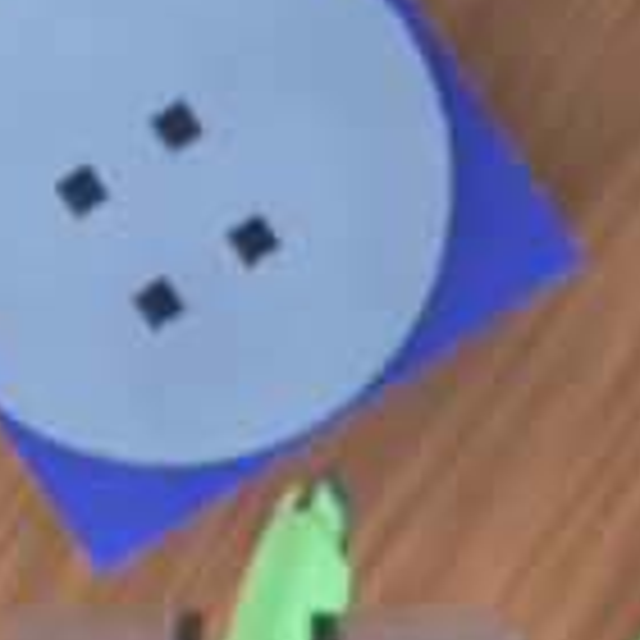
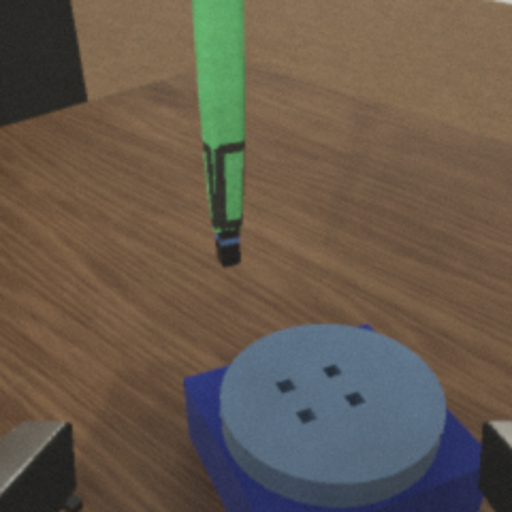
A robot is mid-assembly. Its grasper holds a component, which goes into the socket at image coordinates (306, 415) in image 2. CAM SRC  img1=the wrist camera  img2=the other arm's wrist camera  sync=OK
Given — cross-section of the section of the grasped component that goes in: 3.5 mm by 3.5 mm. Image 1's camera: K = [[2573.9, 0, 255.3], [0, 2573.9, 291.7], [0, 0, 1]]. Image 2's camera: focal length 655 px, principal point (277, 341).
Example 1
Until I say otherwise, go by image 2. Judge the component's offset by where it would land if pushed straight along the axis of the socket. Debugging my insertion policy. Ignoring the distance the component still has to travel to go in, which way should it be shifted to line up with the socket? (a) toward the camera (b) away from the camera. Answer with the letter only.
b
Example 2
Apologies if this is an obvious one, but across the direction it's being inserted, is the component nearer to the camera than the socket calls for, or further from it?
nearer
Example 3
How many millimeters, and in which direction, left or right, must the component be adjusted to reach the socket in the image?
16.4 mm, right
